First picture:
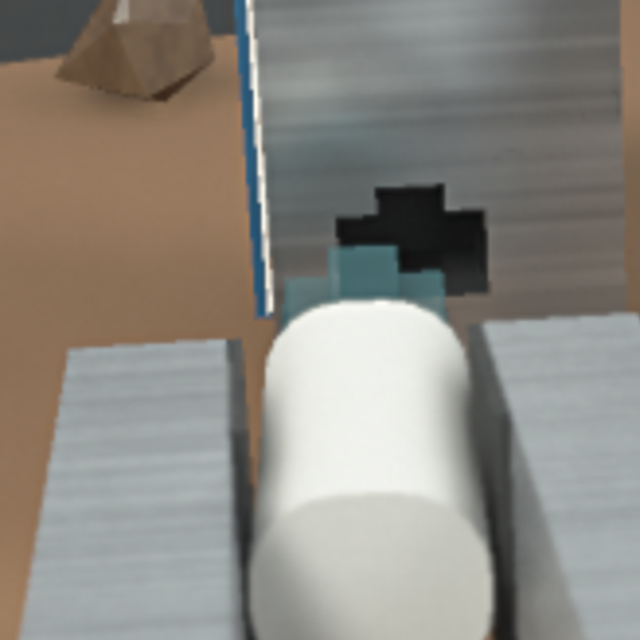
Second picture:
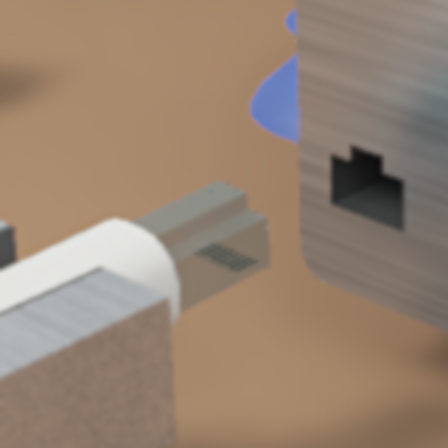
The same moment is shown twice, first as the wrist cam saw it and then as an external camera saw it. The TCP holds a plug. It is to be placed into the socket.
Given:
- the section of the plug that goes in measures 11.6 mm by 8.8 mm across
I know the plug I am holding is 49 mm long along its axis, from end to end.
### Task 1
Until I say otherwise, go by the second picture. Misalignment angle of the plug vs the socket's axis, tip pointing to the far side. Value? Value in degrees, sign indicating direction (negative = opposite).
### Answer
-4
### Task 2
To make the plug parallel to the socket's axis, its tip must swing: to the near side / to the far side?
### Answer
far side
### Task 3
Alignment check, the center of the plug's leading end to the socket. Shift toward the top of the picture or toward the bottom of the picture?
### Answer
down
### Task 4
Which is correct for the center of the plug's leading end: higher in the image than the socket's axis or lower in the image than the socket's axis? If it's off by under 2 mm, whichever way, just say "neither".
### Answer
higher
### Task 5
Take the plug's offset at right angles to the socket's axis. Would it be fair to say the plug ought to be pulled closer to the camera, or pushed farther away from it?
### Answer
pulled
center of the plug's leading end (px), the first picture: (366, 315)
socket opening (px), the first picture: (412, 256)
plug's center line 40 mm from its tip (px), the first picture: (369, 534)
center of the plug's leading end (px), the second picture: (237, 226)
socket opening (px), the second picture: (366, 192)
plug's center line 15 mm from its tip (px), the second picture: (142, 273)
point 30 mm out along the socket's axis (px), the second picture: (192, 275)
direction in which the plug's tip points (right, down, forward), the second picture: [0.75, -0.36, 0.56]
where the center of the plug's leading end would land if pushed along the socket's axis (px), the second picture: (338, 179)
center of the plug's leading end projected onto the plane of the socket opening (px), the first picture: (354, 254)
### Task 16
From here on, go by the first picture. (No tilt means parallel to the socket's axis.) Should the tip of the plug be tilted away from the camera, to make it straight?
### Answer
Yes
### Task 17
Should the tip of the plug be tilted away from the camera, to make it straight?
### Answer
Yes
